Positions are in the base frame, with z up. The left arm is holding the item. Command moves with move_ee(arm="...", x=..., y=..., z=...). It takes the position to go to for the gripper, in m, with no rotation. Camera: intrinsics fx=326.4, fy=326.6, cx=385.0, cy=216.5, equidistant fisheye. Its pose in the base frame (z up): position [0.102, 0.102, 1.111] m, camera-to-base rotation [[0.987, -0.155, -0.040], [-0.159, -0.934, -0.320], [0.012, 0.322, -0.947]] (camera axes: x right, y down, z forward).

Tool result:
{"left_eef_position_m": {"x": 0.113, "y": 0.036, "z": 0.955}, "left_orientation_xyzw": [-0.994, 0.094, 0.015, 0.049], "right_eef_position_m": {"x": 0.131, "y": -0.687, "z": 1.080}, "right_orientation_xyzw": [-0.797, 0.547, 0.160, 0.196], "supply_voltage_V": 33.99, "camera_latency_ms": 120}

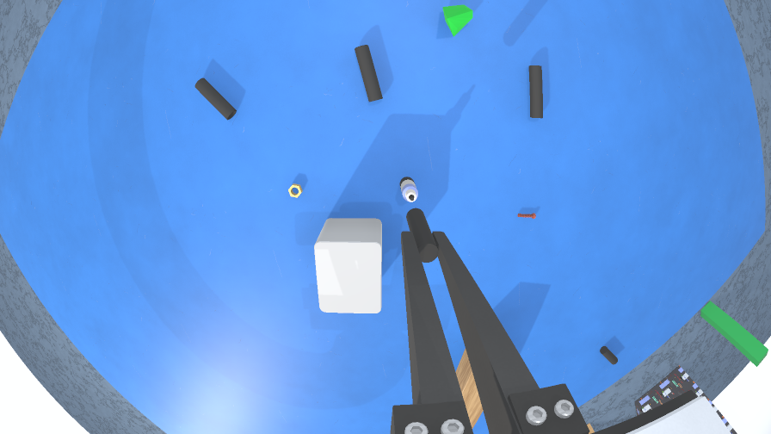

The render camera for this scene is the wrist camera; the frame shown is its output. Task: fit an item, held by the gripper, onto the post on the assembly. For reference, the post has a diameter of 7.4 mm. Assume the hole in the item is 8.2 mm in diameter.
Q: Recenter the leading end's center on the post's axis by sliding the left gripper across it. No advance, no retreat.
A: move_ee(arm="left", x=0.114, y=0.039, z=0.955)
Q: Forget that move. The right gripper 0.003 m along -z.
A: move_ee(arm="right", x=0.131, y=-0.687, z=1.077)
